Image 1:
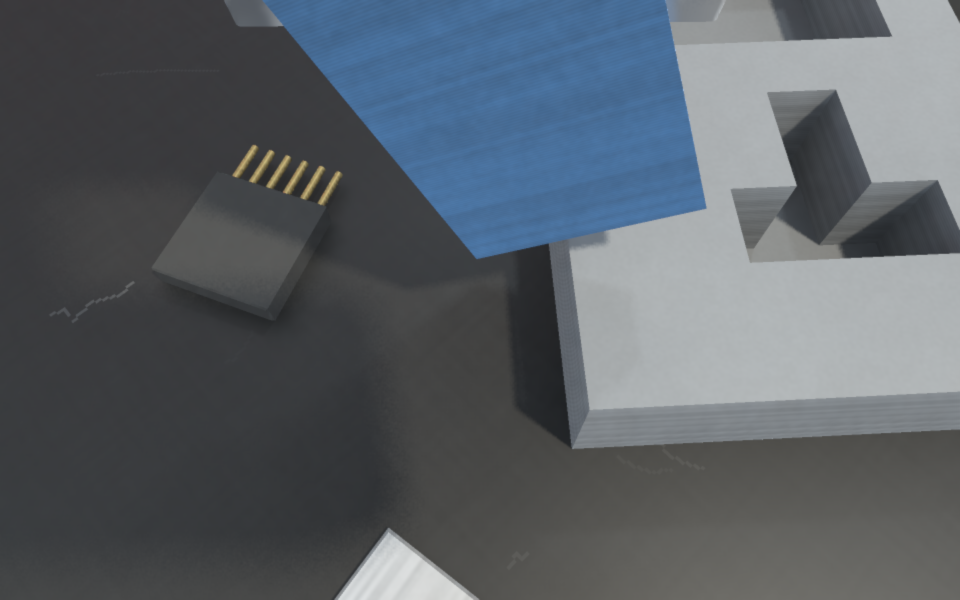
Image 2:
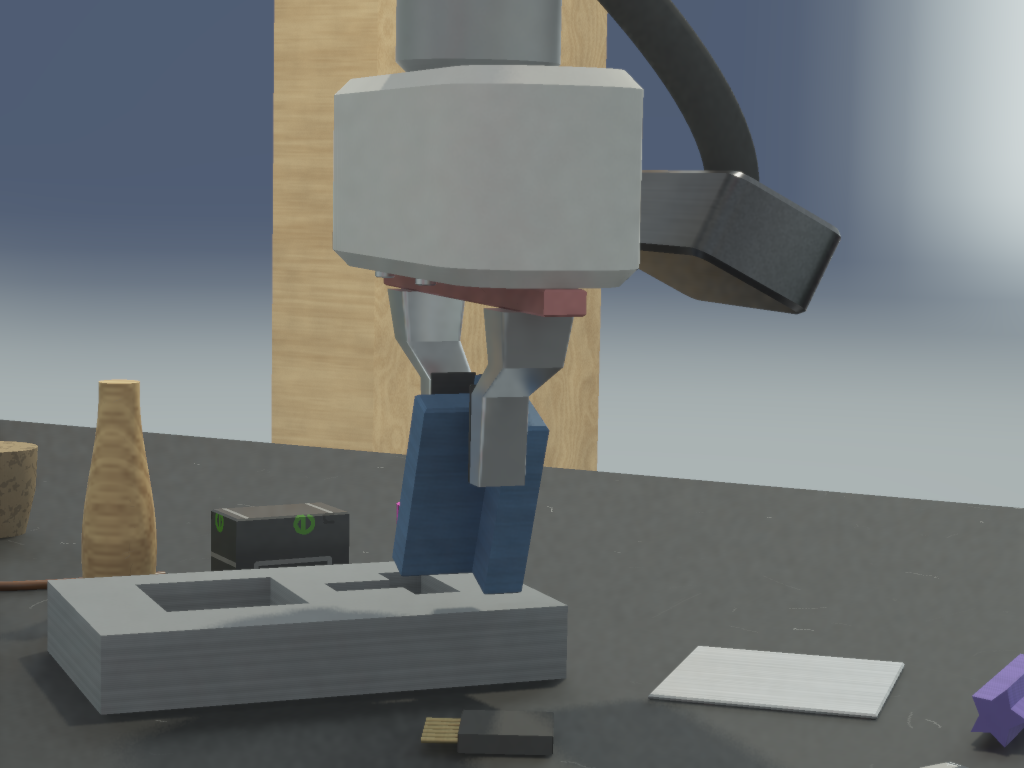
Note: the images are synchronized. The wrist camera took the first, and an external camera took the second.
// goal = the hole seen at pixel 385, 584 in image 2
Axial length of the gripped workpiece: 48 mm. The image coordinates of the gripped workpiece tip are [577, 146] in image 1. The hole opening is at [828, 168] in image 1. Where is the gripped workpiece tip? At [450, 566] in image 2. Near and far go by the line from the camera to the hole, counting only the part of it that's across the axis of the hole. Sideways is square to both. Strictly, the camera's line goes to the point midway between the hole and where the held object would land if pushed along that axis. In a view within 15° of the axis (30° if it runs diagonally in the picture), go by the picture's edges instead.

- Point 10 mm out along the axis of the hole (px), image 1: [861, 123]
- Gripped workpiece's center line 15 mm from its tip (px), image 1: [543, 68]
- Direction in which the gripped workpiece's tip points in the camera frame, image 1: [0.38, 0.42, 0.82]
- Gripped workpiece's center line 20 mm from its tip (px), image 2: [460, 499]
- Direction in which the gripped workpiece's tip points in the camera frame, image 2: [-0.14, 0.88, 0.45]
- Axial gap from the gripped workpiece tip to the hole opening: 12.0 mm
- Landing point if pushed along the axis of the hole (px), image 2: [449, 612]
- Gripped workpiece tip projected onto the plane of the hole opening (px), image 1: [567, 199]

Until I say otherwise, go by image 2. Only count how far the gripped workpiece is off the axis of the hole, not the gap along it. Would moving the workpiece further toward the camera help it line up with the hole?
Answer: No

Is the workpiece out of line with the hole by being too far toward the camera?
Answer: Yes

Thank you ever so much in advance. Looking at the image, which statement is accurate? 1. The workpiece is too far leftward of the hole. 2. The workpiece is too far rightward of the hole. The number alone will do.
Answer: 2

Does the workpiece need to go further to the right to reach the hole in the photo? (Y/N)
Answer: N

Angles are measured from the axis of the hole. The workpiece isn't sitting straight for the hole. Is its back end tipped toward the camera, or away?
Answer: Toward

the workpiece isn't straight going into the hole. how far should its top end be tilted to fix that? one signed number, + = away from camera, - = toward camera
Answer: +21°

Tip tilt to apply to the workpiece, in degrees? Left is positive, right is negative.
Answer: -6°

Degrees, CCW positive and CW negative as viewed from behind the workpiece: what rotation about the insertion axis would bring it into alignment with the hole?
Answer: 2°

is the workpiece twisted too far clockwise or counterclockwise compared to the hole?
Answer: clockwise

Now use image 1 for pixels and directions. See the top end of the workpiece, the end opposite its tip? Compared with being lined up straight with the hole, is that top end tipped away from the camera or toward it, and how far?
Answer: Toward the camera, 11 degrees.

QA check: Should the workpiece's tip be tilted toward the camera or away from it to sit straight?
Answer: The tip should be tilted 11° toward the camera.
